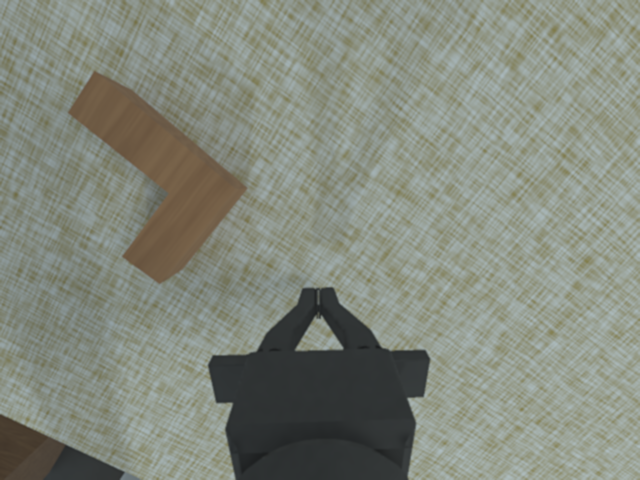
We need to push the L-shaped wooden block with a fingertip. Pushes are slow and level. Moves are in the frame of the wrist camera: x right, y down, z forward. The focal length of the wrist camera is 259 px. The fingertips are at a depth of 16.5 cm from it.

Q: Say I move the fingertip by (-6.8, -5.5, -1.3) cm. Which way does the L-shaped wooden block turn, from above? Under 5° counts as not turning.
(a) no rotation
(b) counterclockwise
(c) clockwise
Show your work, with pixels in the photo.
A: The push goes from (318, 294) to (201, 206).
In the photo, it goes mostly left.
The center of mass is at (171, 184). Projected to the push's height, it's at (166, 184).
The push's line passes through the center of mass.
Pushing left, through the center of mass, slides it with almost no turn.
Answer: a
